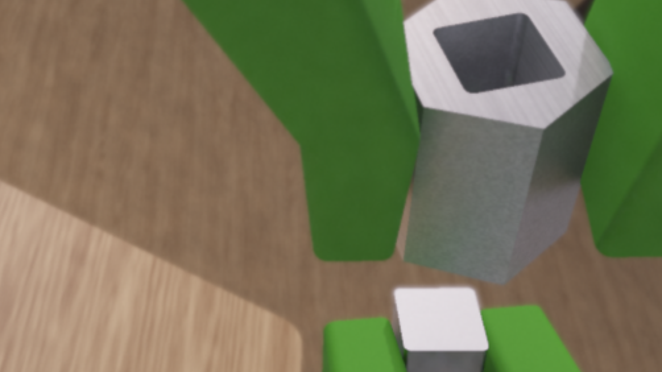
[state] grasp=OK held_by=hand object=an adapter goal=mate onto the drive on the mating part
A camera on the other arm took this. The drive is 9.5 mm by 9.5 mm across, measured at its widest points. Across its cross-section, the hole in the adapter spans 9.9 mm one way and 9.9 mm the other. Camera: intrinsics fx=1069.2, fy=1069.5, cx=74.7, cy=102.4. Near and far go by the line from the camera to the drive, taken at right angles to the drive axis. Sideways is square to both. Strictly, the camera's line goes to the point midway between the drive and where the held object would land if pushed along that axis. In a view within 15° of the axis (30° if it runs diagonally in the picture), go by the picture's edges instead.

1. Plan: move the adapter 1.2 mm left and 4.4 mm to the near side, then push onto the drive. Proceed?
No. Swing the adapter's rear end 7 degrees to the far side, pivoting on its leading end. Twist it 12 degrees clockwise, as seen from its rear end. Then make that move, and guide it straight on.
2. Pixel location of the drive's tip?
[440, 318]
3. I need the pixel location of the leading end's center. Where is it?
[466, 211]
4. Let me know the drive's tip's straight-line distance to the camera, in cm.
13.9 cm
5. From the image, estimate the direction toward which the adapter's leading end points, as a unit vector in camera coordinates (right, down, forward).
[0.13, 0.70, 0.70]
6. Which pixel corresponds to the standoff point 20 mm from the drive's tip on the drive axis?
[456, 198]
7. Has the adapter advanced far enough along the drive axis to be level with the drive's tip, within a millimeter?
no
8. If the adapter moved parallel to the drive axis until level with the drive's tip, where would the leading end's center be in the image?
[453, 293]
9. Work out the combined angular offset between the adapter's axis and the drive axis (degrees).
7
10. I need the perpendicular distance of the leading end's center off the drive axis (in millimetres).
4.5
